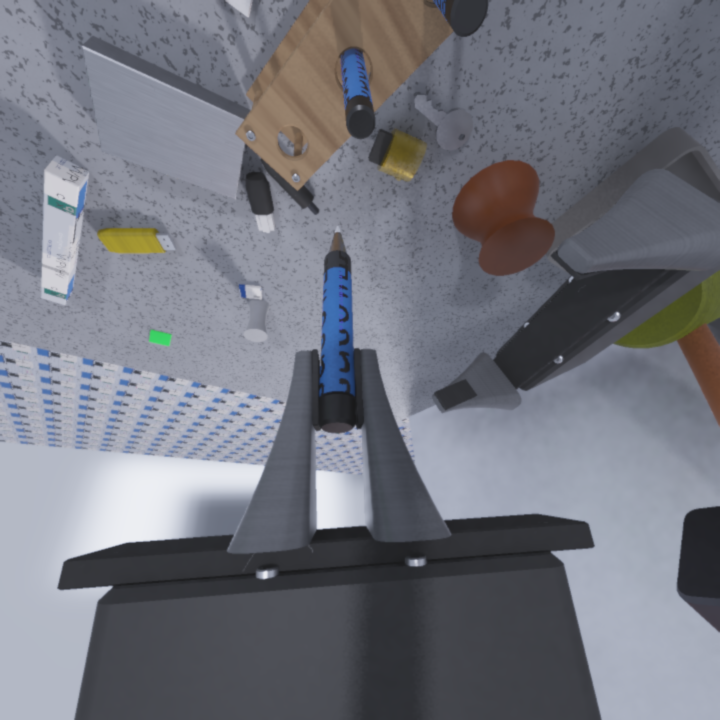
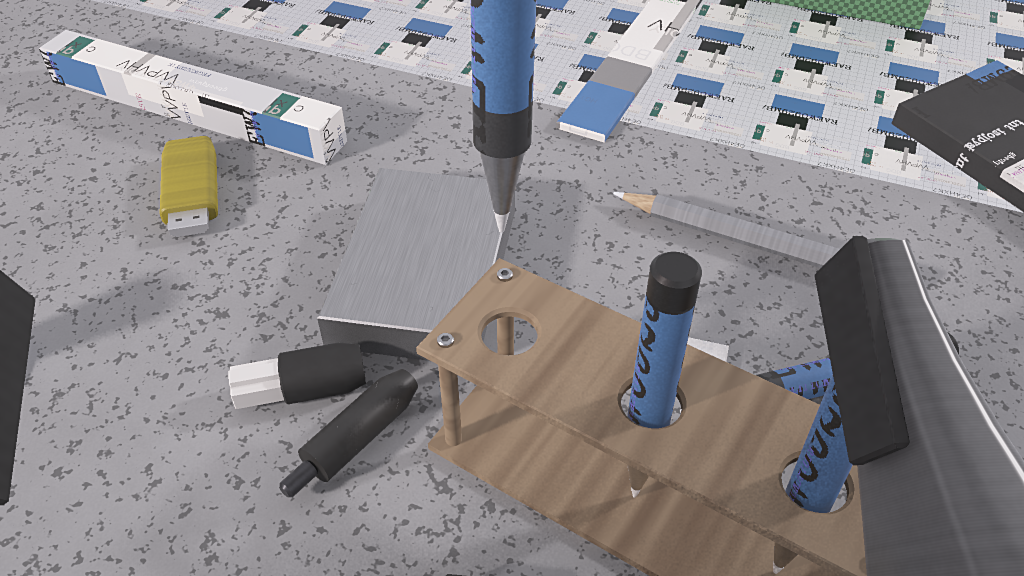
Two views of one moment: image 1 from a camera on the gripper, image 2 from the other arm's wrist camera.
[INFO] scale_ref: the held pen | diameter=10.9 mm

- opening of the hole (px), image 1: (292, 143)
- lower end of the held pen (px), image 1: (337, 227)
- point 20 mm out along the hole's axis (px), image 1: (290, 164)
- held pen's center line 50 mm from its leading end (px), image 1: (337, 314)
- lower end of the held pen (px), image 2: (501, 230)
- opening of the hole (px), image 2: (509, 330)
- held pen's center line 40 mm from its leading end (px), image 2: (502, 55)
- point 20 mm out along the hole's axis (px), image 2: (509, 278)
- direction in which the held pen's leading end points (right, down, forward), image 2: [-0.01, 0.72, 0.70]
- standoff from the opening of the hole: 57.1 mm
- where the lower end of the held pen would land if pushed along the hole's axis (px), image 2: (503, 399)
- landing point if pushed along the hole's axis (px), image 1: (334, 157)
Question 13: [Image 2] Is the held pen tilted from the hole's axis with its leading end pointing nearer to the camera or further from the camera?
nearer
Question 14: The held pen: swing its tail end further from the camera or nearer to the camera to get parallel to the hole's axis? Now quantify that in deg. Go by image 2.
nearer, 2 degrees
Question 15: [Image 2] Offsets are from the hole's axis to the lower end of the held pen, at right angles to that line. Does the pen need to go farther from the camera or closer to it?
Farther from the camera, by 22.2 mm.
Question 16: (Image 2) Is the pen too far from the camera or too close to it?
Too close to the camera, by 22.2 mm.
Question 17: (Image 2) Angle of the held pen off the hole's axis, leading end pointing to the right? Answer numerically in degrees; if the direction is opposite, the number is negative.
-1
